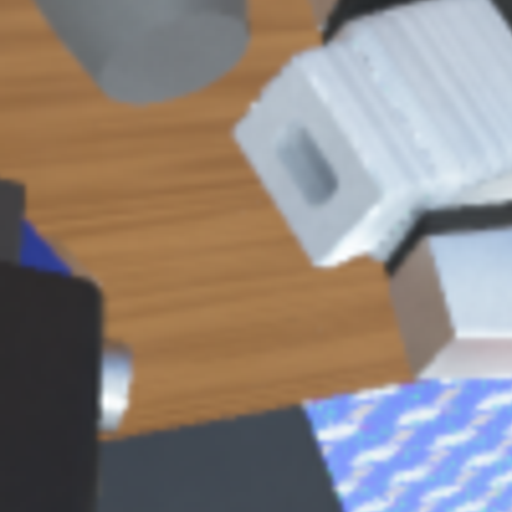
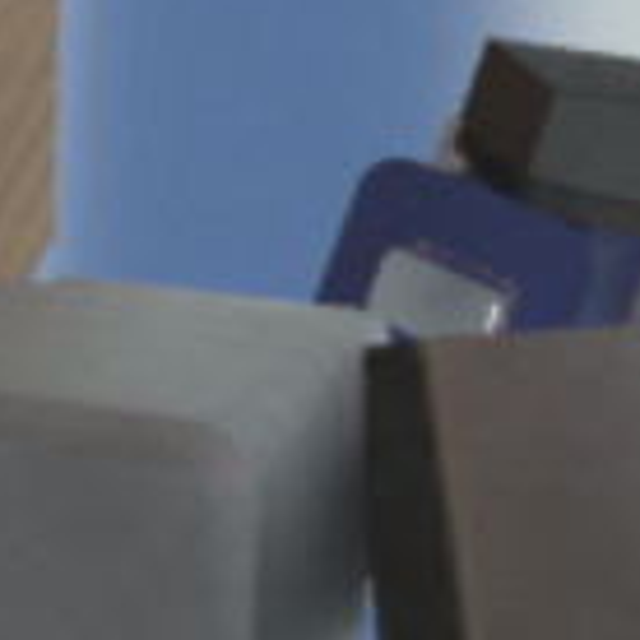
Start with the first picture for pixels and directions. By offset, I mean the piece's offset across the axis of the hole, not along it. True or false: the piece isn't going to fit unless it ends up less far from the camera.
False

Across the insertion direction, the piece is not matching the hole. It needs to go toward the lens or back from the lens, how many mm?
Back from the lens, 1.0 mm.

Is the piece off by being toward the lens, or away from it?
Toward the lens, 1.0 mm.

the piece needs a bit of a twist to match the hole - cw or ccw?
cw

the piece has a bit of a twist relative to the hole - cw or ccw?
ccw

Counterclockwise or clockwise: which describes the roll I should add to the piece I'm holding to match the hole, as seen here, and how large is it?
Clockwise, 17.3°.

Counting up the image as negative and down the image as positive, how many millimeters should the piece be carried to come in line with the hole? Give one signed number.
-2.7 mm

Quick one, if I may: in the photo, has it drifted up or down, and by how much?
Down, 2.7 mm
